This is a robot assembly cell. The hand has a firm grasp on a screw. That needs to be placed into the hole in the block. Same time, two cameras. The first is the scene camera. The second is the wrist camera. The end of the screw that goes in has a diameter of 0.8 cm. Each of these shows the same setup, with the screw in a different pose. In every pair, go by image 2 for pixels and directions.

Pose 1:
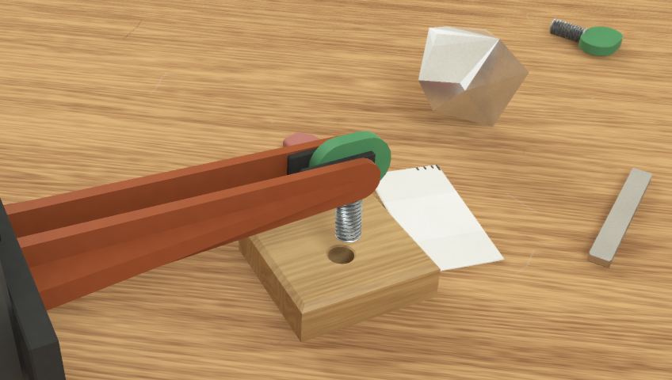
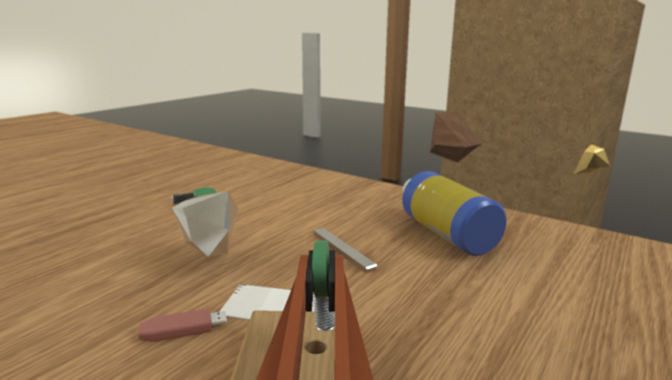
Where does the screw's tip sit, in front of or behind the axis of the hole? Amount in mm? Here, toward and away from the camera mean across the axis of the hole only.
in front, 0.4 mm

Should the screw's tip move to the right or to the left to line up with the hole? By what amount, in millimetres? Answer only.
left, 3.8 mm

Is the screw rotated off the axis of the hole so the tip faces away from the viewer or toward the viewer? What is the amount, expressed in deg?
0°
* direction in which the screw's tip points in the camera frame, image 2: [0.06, 0.94, 0.32]
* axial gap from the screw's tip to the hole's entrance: 10.0 mm

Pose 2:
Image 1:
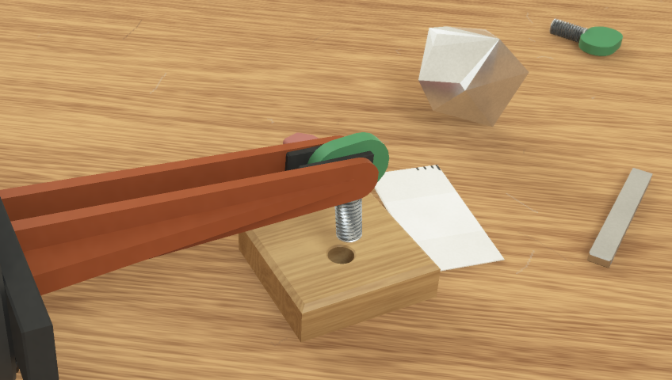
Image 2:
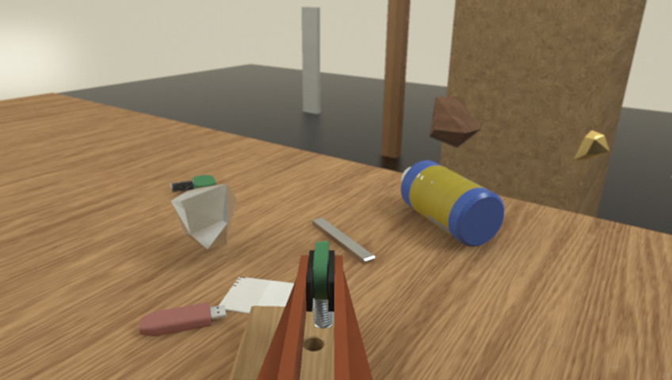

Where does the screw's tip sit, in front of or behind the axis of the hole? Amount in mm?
in front, 0.2 mm

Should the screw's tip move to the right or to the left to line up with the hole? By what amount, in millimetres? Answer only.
left, 3.9 mm

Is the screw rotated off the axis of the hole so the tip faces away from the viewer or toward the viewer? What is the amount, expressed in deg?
away, 4°
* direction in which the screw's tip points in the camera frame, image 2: [0.02, 0.90, 0.43]
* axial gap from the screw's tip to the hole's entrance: 10.4 mm

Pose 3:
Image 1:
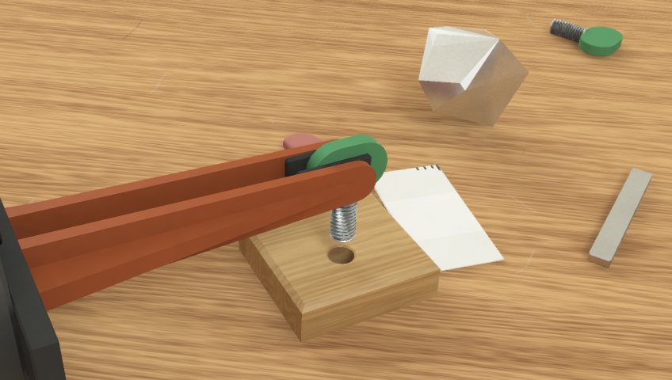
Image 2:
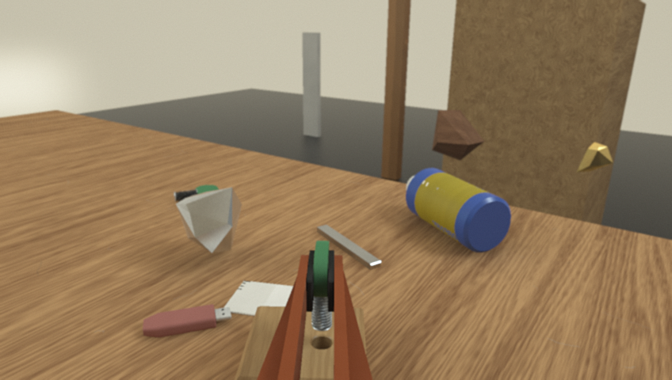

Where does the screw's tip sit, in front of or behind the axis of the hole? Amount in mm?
0.0 mm

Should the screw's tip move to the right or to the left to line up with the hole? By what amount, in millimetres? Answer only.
0.0 mm

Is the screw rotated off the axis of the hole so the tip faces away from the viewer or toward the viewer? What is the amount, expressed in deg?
0°
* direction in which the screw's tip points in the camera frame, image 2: [-0.01, 0.95, 0.32]
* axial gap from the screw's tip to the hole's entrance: 7.5 mm

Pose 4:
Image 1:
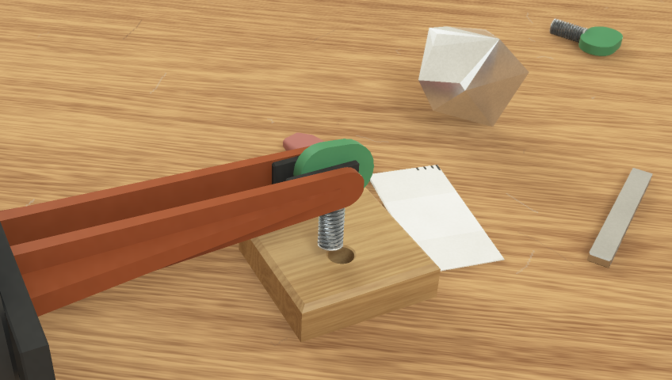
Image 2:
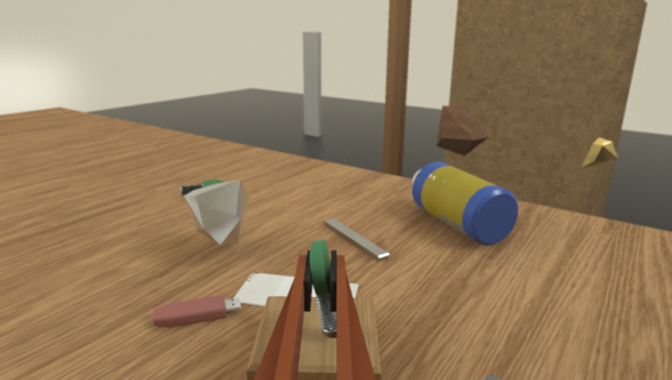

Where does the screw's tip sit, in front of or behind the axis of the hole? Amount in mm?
in front, 3.7 mm

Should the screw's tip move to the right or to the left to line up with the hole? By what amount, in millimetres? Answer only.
right, 0.6 mm

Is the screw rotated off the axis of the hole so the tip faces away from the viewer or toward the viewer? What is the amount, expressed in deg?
toward, 5°
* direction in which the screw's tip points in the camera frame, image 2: [0.16, 0.96, 0.23]
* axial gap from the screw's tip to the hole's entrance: 4.3 mm

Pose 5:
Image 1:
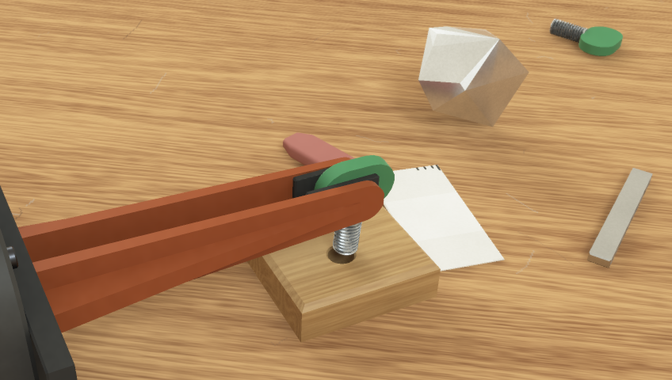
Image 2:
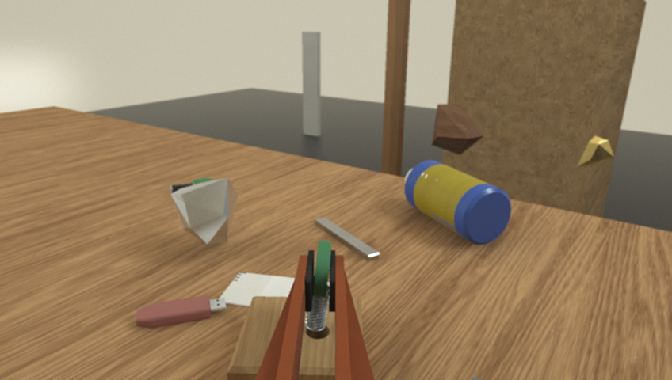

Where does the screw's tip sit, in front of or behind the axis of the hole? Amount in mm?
behind, 2.0 mm

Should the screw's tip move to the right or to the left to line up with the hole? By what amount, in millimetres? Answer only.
right, 1.0 mm

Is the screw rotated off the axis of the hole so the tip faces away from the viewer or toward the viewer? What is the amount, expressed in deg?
0°
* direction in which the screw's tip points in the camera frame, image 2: [-0.11, 0.94, 0.32]
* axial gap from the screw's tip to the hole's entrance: 1.4 mm
